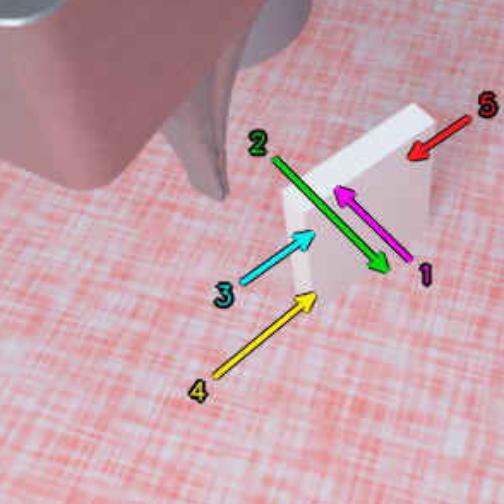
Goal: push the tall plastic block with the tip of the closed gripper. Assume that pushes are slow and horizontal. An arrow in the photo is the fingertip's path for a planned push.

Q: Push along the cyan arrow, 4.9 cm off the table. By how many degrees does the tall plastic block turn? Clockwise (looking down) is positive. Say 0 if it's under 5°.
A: 0
